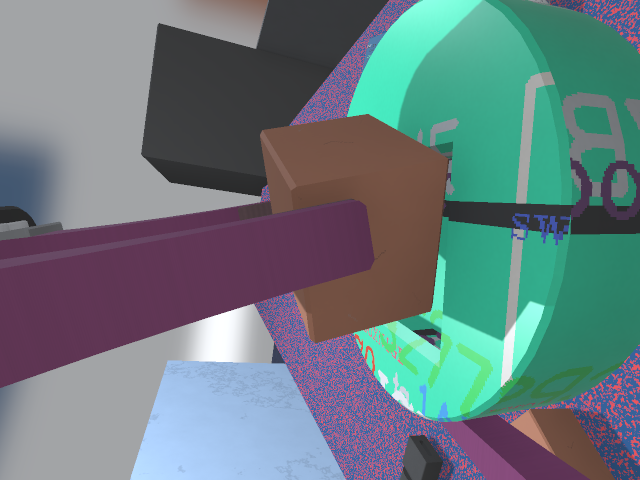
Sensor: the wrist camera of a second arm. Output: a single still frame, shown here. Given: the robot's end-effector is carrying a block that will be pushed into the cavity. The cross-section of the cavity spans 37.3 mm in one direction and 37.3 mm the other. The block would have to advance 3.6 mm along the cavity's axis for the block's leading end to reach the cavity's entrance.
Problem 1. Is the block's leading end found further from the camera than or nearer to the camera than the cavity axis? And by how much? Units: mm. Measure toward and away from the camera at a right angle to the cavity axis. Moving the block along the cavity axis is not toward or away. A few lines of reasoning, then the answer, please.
Leading end at [401, 206], cavity at [392, 243]
Gap along the axis ≈ 3.6 mm
Pushed straight in, it lands at [416, 206]
Its miss has a component of 24.0 px nearer to the camera
Scale that way ≈ 2.27 px/mm
Offset = 24.0 / 2.27 = 10.6 mm
Answer: 10.6 mm nearer

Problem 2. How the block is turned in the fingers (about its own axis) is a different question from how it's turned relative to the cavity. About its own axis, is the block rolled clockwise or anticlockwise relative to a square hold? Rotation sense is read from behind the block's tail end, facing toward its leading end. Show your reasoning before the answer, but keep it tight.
Across its leading end, its midline runs from [398, 263] to [404, 135]
Square in the fingers, that would run from [410, 274] to [390, 133]
So it's rolled about 23° clockwise
Answer: Clockwise

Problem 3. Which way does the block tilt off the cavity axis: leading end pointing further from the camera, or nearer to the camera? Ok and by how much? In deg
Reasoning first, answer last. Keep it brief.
Leading end at [401, 206]
10 mm back along its center line: [354, 215]
If it were straight, that would be at [355, 205]
The difference has a component of 1.4 px further from the camera
At about 1.91 px/mm, that's 1.4 / 1.91 = 0.7 mm
Its tail end leans asin(0.7 / 10) = 4° that way, so its leading end points nearer to the camera
Answer: 4° nearer

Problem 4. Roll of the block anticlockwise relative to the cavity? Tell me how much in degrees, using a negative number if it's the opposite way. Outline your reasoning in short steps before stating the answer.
Across its leading end, its midline runs from [398, 263] to [404, 135]
Matched to the cavity, that would run from [410, 274] to [390, 133]
So it's rolled about 23° clockwise
Answer: -23

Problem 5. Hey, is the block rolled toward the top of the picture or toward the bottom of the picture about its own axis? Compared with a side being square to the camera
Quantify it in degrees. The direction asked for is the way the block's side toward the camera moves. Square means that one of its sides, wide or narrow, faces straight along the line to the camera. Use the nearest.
30° down

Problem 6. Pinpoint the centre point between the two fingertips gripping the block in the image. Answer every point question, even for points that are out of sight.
[327, 219]

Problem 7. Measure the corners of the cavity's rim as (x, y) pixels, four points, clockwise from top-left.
[363, 167], [445, 154], [433, 353], [359, 299]

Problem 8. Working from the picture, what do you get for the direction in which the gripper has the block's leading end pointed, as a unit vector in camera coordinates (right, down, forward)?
[0.96, -0.21, 0.20]

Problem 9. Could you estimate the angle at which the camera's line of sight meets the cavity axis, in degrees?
63

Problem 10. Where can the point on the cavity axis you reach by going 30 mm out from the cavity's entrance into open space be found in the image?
[263, 246]
